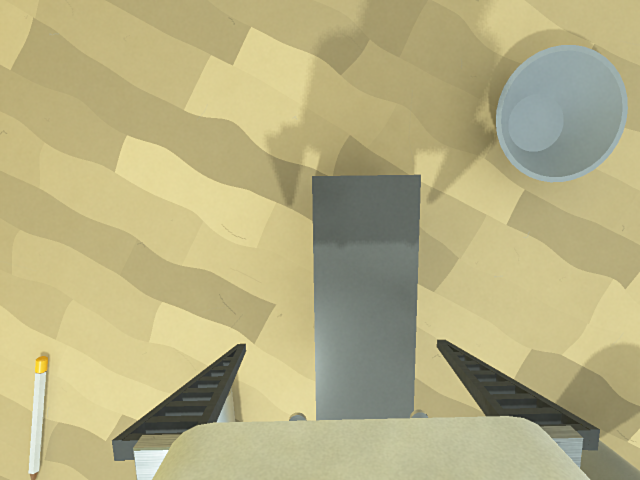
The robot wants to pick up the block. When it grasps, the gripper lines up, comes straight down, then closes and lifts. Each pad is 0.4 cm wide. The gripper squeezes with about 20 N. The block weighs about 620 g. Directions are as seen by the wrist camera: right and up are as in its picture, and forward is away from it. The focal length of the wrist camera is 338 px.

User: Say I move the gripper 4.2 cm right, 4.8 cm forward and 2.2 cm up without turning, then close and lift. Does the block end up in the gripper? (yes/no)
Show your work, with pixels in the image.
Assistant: Open fingertips: (328, 288) and (476, 285)
Their height above the table: 5.7 cm
Way in: a finger hits the block at (329, 299).
Answer: no
